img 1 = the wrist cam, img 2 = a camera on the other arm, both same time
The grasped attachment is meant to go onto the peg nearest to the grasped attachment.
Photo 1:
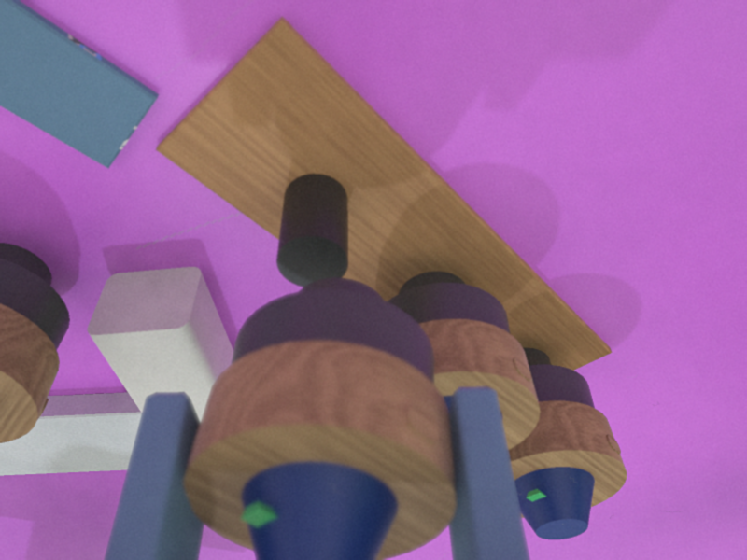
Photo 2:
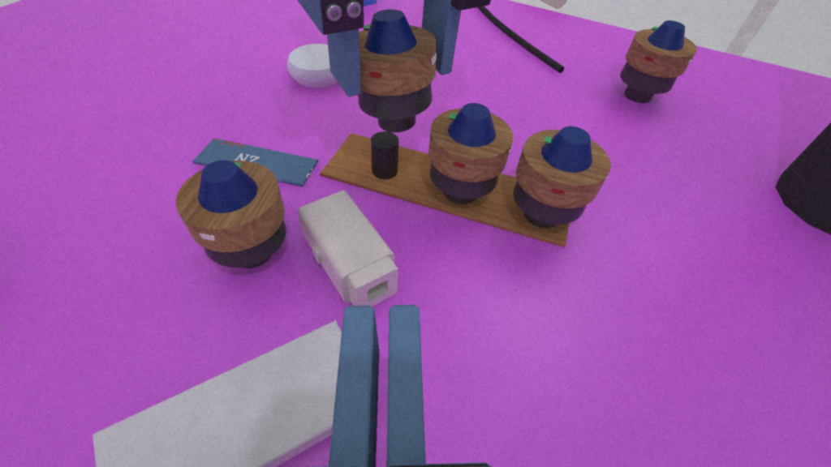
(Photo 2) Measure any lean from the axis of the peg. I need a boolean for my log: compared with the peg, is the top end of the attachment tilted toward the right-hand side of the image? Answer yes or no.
no
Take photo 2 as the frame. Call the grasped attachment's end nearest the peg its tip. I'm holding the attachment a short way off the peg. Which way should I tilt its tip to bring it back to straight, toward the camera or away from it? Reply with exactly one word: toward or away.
away
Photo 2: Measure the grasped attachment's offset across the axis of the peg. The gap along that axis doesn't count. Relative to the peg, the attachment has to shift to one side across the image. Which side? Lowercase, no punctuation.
left
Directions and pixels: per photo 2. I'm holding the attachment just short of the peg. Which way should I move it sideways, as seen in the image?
Left.
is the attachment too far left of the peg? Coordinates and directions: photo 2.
no
